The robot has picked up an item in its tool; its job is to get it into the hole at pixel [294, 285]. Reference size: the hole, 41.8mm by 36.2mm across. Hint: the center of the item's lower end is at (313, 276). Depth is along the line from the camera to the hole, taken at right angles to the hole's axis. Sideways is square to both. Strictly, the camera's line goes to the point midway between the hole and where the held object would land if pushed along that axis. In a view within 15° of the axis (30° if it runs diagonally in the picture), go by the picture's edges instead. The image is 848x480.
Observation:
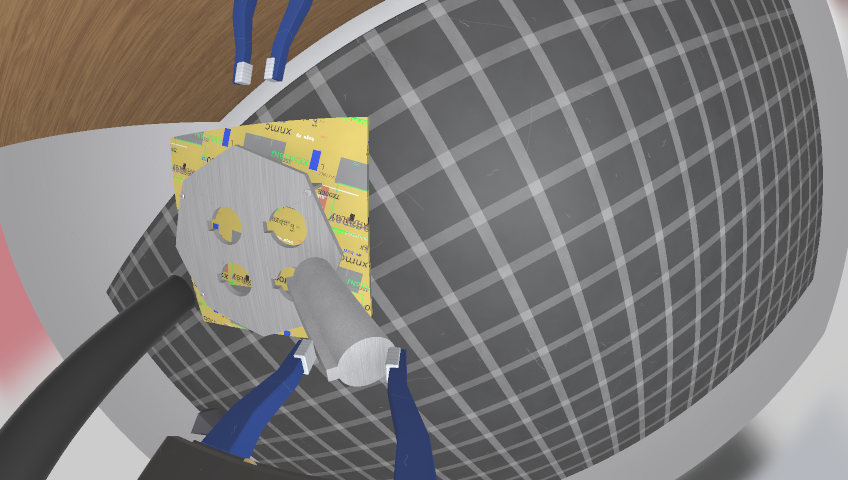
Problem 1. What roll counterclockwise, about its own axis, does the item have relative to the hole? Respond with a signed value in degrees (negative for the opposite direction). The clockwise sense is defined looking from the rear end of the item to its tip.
0
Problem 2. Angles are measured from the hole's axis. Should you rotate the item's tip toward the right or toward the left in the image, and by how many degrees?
Toward the right, 27°
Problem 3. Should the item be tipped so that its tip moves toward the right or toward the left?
Its tip should move toward the right.
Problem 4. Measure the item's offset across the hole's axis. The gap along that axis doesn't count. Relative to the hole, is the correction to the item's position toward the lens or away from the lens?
Away from the lens
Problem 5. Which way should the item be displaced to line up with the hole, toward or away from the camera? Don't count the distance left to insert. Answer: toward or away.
away
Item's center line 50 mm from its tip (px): (332, 308)
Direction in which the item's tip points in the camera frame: [-0.55, -0.33, 0.77]
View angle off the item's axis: 30°
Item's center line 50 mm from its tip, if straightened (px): (290, 308)
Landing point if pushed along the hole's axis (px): (317, 271)
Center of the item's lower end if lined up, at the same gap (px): (289, 291)
